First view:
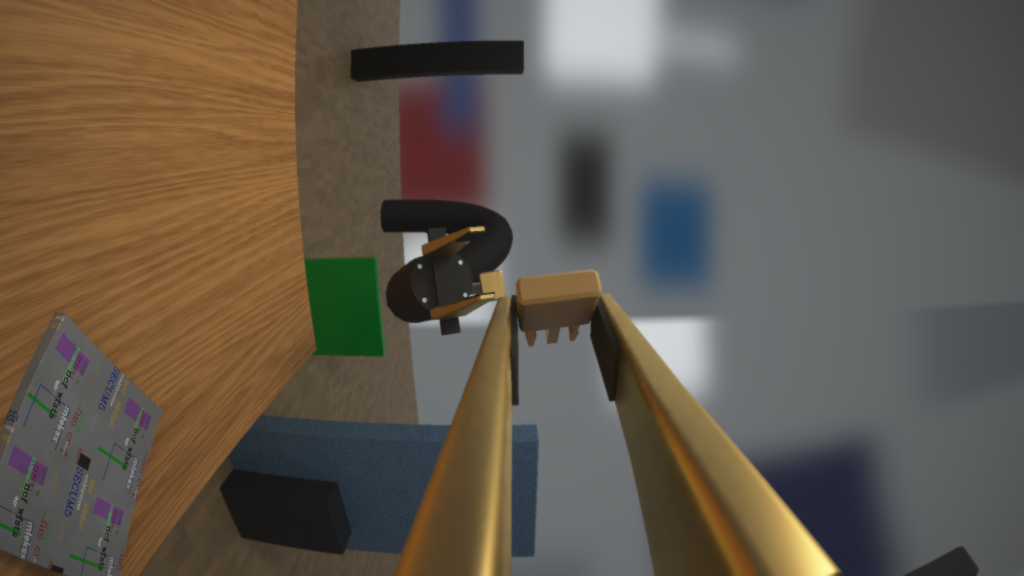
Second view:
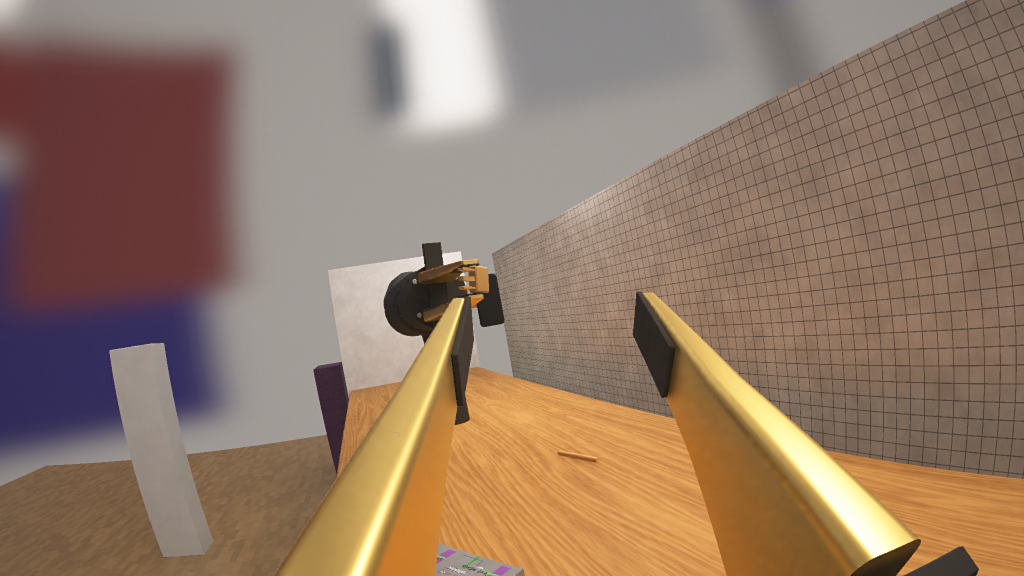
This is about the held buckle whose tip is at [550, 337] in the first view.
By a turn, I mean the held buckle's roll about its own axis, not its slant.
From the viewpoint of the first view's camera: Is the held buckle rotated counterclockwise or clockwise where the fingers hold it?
counterclockwise
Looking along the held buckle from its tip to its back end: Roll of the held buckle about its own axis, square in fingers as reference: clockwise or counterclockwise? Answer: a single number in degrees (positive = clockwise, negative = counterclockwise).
6
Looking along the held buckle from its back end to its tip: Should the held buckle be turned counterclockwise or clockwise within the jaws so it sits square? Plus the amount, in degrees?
clockwise, 6 degrees
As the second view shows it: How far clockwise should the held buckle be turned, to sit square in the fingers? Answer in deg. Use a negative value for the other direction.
-6
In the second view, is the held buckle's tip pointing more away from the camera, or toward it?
toward
